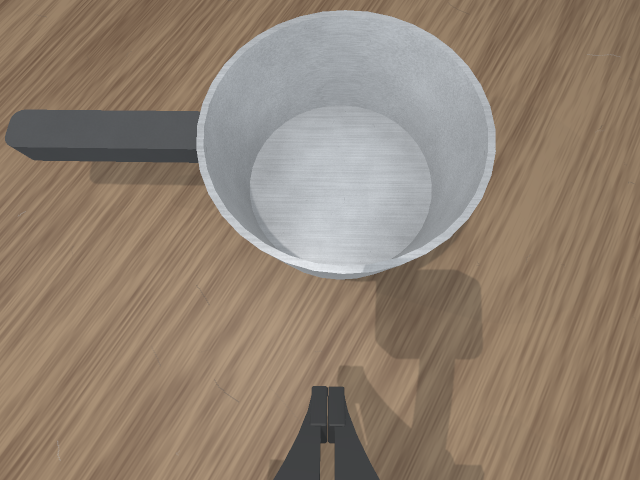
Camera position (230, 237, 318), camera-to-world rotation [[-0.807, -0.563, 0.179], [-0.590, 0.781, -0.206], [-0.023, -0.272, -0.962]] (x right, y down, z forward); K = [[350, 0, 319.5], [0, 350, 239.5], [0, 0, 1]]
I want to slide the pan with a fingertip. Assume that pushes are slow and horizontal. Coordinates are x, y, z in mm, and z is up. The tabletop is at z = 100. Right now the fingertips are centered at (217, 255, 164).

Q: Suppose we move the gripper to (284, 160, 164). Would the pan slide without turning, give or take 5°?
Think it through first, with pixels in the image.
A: The push goes from (328, 394) to (330, 142).
In the image, it goes mostly up.
The center of mass is at (332, 167). Projected to the push's height, it's at (333, 132).
The push's line passes through the center of mass.
Pushing up, through the center of mass, slides it with almost no turn.
Answer: Yes.

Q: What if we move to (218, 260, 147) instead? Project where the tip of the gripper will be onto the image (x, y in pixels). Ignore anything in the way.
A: (319, 399)

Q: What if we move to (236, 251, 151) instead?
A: (299, 356)

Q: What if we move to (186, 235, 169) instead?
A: (422, 403)

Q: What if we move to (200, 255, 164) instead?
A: (363, 422)
